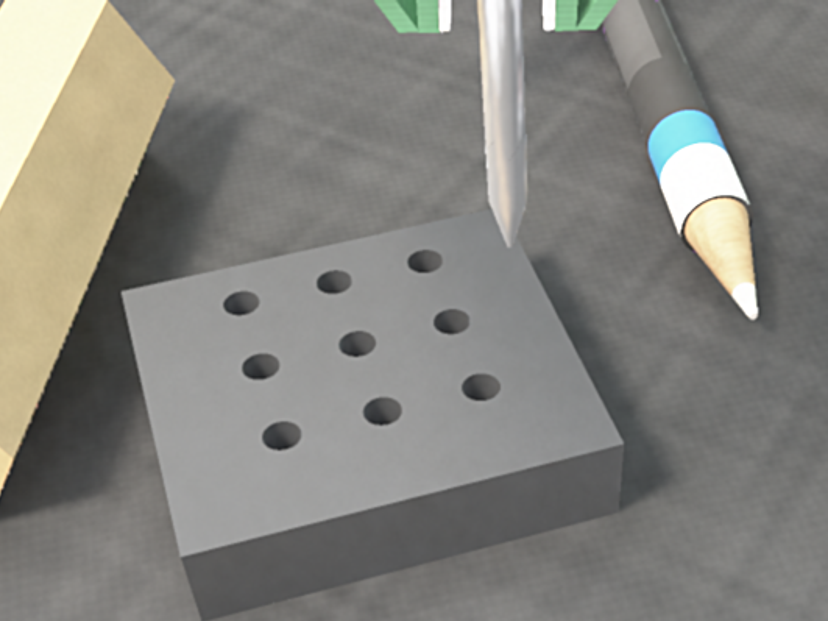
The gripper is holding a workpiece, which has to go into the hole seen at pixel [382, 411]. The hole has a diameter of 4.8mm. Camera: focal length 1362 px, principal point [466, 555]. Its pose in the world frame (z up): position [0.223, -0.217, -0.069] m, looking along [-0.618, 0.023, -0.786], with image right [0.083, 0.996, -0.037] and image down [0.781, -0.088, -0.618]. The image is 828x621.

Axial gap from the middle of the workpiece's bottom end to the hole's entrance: 35.3 mm
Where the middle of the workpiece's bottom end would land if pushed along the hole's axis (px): [513, 491]
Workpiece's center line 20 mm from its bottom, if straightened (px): [507, 52]
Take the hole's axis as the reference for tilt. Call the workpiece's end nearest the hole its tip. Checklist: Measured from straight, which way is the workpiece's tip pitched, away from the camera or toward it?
The tip is pitched 2° toward the camera.
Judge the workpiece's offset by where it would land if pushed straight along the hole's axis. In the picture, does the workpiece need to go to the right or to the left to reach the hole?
It needs to go to the left.
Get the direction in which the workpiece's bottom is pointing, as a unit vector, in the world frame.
[0.03, 0.02, -1.00]
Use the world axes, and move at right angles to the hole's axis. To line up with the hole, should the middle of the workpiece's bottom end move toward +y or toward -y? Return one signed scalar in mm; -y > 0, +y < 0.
14.4
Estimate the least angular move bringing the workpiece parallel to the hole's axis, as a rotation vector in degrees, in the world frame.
[-1, 2, 0]
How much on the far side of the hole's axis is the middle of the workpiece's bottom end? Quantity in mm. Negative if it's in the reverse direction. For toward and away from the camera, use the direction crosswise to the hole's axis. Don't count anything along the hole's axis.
-14.2
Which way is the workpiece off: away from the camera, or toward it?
toward
